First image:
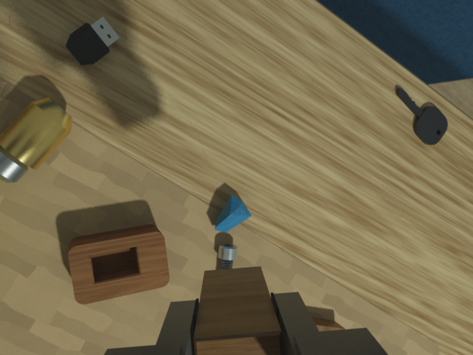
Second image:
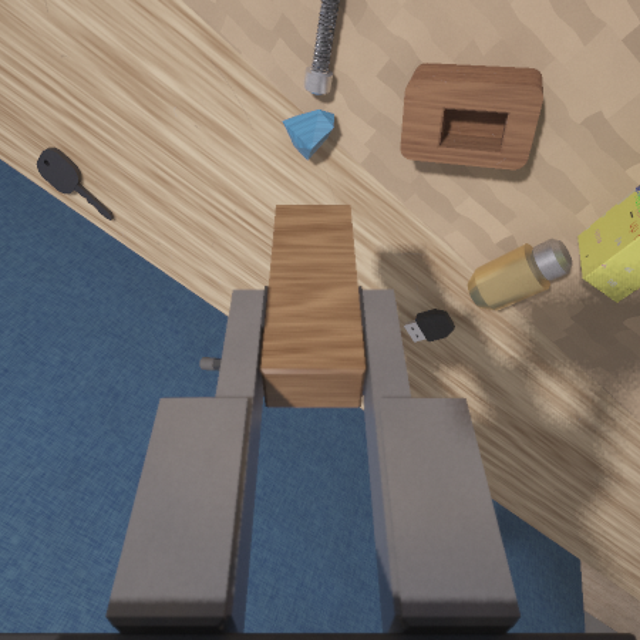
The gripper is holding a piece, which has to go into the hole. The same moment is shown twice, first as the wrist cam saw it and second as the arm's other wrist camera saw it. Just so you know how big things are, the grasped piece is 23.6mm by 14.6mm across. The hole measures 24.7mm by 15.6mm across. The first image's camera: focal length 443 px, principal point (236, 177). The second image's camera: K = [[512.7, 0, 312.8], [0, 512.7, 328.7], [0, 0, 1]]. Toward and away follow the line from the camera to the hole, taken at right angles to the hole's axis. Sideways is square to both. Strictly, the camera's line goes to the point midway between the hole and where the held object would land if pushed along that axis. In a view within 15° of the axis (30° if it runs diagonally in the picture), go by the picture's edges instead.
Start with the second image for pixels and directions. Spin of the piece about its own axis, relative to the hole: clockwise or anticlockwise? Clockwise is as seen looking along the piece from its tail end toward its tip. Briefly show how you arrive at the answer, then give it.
Across its tip, its midline runs from (279, 222) to (347, 222)
Matched to the hole, that would run from (279, 224) to (347, 221)
So it's rolled about 3° clockwise
Answer: clockwise
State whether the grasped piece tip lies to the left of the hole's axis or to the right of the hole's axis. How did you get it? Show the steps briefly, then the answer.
Tip at (313, 222), hole at (472, 131)
Gap along the axis ≈ 77.3 mm
Pushed straight in, it lands at (366, 133)
Its miss has a component of 97.1 px to the left
Scale that way ≈ 2.39 px/mm
Offset = 97.1 / 2.39 = 40.6 mm
Answer: left
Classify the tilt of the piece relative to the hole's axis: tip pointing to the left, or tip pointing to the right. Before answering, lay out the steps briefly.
Tip at (313, 222)
50 mm back along its center line: (313, 334)
If it were straight, that would be at (255, 320)
The difference has a component of 58.5 px to the right
At about 3.84 px/mm, that's 58.5 / 3.84 = 15.2 mm
Its tail end leans asin(15.2 / 50) = 18° that way, so its tip points to the left
Answer: left
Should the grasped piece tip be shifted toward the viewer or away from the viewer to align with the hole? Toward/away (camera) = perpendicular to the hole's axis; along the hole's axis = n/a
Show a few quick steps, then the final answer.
The second image: tip at (313, 222), hole at (472, 131)
The first image: tip at (233, 285), hole at (115, 264)
Let g be the gap along the axis, d the offset away from the second image's camera, and s the offset to the right in the second image
s ≈ -40.7 mm
In the second image it looks 33.1 mm out along the axis: 0.36 g + 0.91 d + 0.23 s = 33.1
In the first image it looks 22.3 mm out along the axis: 0.29 g - 0.89 d - 0.36 s = 22.3
Solving: g = 76.6 mm, d = 16.4 mm
Answer: toward
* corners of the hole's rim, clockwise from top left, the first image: (90, 255), (136, 246), (139, 273), (94, 282)
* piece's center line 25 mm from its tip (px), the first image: (235, 305)
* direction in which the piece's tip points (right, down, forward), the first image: [-0.03, -0.06, 1.00]
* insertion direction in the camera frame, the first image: [-0.33, -0.09, 0.94]
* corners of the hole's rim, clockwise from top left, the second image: (444, 109), (508, 114), (500, 153), (439, 147)
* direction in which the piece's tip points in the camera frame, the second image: [0.00, -0.72, 0.69]
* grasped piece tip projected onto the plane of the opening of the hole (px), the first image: (191, 242)
